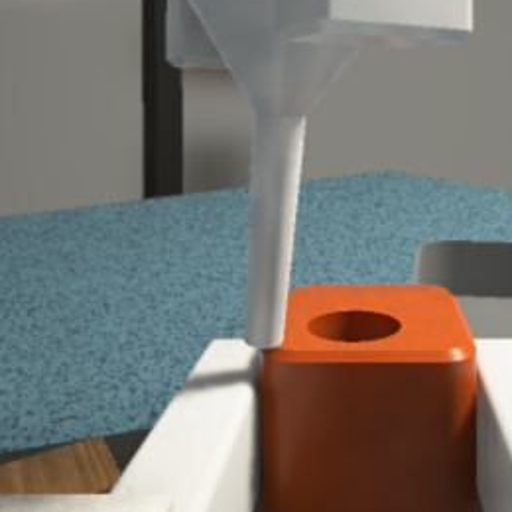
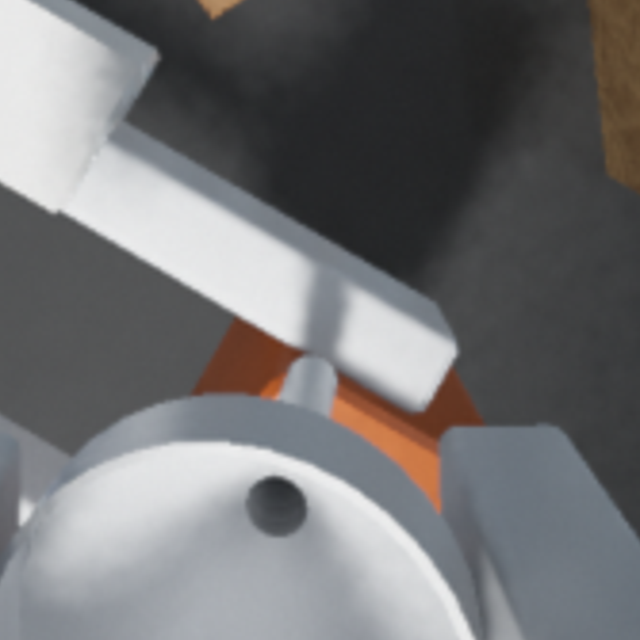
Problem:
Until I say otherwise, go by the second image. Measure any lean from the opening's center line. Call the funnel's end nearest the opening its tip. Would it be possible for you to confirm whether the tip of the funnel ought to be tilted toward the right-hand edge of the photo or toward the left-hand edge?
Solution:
It ought to be tilted toward the left-hand edge.
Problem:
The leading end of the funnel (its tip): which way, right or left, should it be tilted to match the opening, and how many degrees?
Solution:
Left, 9°
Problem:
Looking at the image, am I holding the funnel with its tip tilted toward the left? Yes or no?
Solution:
No
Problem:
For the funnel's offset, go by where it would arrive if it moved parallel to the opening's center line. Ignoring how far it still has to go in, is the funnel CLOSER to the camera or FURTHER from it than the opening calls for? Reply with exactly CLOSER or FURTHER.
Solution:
CLOSER
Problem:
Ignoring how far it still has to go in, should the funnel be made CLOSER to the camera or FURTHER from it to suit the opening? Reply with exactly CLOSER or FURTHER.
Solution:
FURTHER
